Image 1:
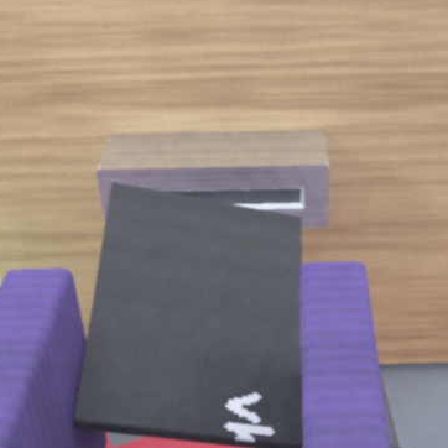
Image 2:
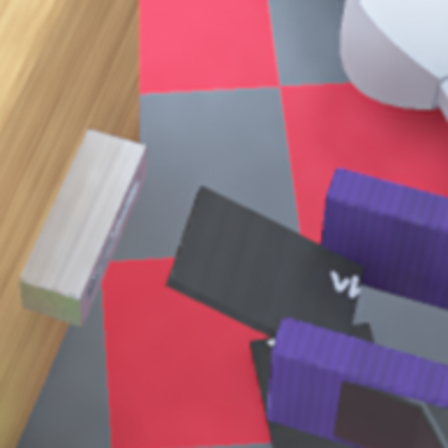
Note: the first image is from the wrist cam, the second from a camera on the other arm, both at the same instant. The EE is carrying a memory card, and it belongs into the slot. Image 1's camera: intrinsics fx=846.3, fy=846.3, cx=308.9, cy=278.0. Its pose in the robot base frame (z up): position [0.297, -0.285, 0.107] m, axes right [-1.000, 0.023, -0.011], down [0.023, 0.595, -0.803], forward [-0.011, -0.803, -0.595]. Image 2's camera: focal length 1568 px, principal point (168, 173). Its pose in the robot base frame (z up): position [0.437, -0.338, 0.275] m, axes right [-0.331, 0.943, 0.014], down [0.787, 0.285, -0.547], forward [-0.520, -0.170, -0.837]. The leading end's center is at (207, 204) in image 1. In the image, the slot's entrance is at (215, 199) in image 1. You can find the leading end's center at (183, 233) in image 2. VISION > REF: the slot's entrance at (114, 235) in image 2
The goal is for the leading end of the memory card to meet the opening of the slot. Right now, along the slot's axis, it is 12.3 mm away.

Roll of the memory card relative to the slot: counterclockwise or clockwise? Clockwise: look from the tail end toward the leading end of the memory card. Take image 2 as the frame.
Clockwise

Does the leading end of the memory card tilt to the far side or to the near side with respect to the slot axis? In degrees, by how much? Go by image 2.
Near side, 15.4°

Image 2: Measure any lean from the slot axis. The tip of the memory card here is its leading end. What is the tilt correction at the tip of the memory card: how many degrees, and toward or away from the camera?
15.4° away from the camera

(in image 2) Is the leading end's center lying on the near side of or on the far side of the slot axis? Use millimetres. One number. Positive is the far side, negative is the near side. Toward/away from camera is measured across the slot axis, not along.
-5.7

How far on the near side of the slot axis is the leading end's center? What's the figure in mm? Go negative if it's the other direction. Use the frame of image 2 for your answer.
5.7

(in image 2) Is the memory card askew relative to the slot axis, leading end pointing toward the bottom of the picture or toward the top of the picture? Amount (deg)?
Up, 9.0°

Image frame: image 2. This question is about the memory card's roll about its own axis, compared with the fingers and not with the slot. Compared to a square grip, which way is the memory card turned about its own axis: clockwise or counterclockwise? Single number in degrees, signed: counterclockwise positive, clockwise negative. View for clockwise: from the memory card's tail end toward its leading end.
-17.6
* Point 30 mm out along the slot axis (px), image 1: (197, 336)
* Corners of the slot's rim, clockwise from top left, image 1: (128, 194), (300, 190), (300, 205), (131, 208)
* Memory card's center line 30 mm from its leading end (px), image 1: (192, 420)
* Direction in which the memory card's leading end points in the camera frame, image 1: [-0.02, -0.81, 0.58]
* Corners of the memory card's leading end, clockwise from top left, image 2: (201, 184), (169, 277), (164, 285), (196, 192)
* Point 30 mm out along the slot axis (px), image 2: (281, 287)
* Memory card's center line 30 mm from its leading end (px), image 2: (342, 312)
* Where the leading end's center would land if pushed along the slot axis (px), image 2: (114, 212)
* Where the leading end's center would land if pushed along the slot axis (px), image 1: (214, 157)
